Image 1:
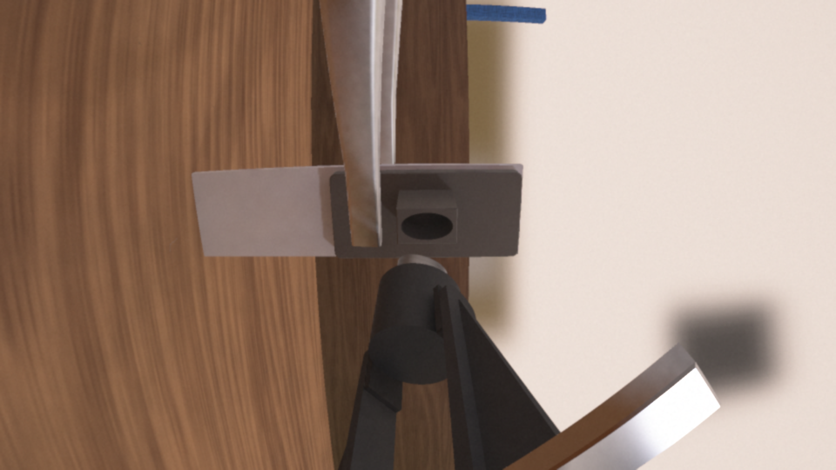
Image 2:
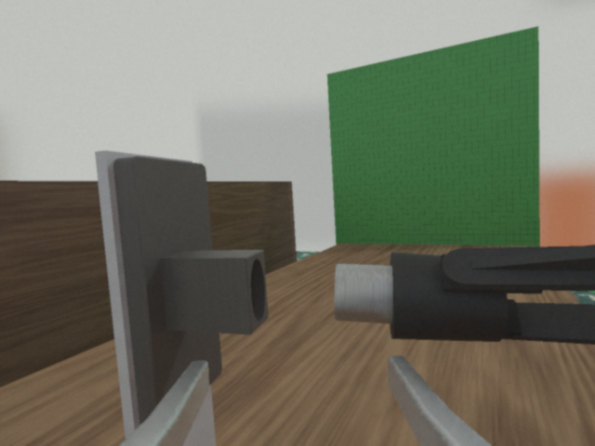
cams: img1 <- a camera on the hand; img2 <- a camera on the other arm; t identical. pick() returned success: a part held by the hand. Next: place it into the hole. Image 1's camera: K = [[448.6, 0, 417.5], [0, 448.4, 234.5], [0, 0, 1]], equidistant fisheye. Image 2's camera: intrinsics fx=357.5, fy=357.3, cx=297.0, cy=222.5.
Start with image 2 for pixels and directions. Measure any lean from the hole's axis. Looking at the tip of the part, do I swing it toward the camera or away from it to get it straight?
Away
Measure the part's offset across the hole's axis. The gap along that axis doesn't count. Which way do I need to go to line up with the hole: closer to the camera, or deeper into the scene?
Closer to the camera.
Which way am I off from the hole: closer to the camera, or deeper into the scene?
Deeper into the scene.
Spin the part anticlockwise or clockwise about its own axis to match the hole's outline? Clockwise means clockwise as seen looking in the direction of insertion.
Anticlockwise
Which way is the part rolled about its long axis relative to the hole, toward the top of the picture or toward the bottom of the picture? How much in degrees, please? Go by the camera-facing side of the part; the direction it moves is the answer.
Up, 21°
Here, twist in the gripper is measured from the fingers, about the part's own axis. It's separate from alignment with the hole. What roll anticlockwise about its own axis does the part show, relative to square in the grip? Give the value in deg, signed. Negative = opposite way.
26
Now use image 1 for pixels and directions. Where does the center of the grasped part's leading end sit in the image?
(422,266)
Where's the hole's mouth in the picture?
(427,226)
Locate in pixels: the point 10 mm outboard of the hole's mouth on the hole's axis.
(427,234)
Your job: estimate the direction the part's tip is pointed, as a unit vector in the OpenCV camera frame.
[0.06, -0.44, 0.90]
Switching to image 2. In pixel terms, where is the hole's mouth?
(258,290)
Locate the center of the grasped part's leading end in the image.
(335,291)
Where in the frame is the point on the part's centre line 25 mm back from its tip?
(406,295)
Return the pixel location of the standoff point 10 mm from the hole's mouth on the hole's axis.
(284,290)
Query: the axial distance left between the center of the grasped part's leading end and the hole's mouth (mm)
26.9 mm
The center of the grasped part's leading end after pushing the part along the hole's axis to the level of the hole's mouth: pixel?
(266,290)
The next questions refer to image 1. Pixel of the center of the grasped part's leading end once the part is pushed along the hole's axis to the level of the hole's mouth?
(422,242)
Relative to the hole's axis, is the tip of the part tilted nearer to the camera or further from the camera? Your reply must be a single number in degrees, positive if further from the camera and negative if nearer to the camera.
-6
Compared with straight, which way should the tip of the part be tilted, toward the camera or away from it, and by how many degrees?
Away from the camera, 6°
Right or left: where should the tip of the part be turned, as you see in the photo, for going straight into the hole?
left
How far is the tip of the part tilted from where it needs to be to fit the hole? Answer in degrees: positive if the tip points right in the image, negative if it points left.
+4°
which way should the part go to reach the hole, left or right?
right
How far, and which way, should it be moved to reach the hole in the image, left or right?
2.4 mm right
